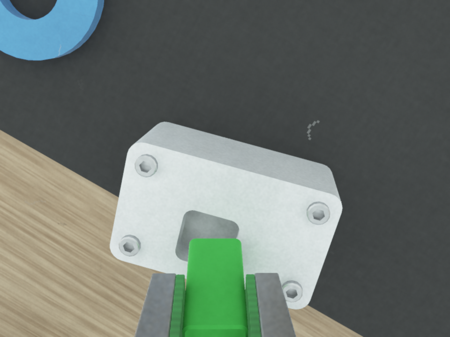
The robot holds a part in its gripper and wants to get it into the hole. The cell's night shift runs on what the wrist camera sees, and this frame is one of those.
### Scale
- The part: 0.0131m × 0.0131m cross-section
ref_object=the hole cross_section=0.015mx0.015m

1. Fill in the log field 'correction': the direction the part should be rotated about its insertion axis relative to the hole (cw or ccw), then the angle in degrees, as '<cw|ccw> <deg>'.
cw 13.0

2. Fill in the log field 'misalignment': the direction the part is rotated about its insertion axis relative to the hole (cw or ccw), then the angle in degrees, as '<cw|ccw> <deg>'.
ccw 13.0

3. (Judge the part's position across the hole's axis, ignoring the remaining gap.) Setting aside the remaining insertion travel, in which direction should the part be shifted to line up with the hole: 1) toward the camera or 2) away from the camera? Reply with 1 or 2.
1

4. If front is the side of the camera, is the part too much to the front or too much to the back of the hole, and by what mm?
Too much to the back, 2.5 mm.

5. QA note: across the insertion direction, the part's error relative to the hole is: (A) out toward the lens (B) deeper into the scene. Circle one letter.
B

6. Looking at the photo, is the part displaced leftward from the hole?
No

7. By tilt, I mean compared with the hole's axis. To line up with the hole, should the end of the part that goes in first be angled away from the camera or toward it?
away

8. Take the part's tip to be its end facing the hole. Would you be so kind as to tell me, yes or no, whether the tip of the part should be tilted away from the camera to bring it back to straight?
Yes

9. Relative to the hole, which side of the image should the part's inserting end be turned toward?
Right
